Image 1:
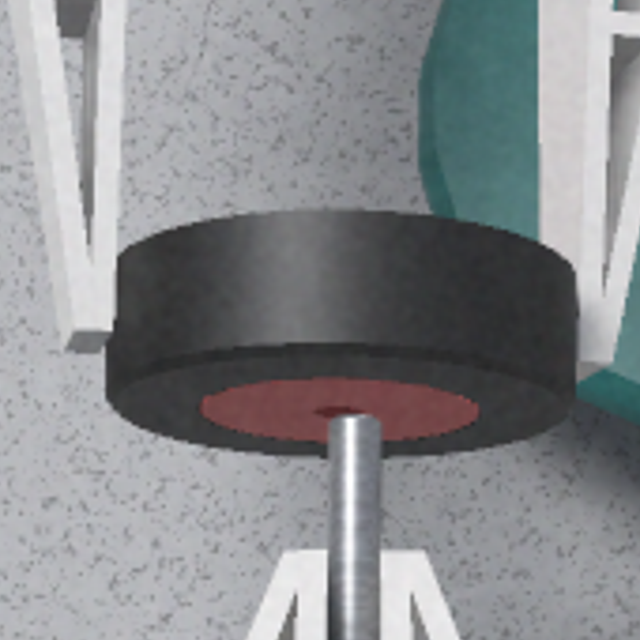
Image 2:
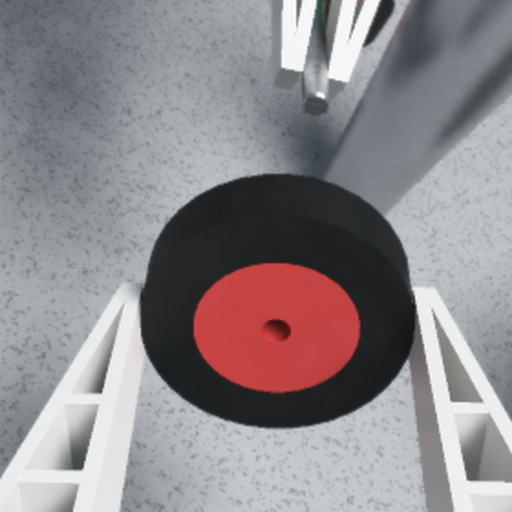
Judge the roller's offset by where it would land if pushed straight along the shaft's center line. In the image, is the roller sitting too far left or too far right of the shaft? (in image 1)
Left
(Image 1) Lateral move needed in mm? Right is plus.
1.2 mm
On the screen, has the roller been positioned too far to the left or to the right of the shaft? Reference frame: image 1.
It has been positioned too far to the left.
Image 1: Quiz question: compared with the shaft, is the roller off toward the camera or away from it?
Away from it
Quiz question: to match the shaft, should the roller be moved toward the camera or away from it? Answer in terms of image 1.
Toward it
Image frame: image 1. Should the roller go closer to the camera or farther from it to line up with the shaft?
Closer
